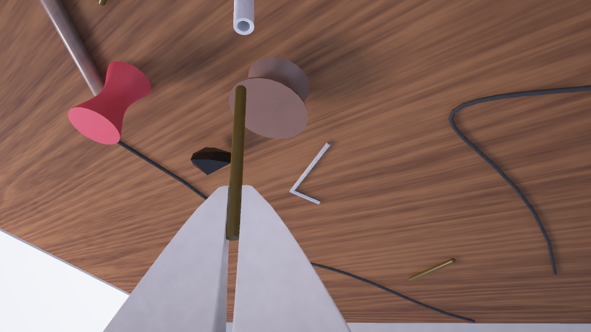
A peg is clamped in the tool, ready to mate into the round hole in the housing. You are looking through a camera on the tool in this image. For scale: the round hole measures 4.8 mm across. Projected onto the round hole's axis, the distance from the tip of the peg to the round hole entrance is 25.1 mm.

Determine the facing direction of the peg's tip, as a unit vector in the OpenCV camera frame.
[-0.03, -0.86, 0.51]
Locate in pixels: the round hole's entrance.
(243, 26)
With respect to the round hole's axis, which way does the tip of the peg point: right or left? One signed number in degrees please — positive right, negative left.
2
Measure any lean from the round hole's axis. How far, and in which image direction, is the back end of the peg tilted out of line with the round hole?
2° to the left
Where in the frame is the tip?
(241, 86)
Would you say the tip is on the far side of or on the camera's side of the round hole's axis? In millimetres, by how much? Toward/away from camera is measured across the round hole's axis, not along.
6.0 mm to the far side
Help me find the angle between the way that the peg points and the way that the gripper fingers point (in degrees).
0
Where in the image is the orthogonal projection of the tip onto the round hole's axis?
(243, 74)
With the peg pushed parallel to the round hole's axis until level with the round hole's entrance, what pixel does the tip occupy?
(241, 38)
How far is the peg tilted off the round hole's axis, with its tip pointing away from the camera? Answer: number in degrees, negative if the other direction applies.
-1
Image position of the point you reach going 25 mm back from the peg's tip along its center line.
(238, 144)
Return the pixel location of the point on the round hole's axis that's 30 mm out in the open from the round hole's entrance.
(243, 85)
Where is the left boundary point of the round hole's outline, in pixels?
(237, 26)
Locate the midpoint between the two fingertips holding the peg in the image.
(236, 188)
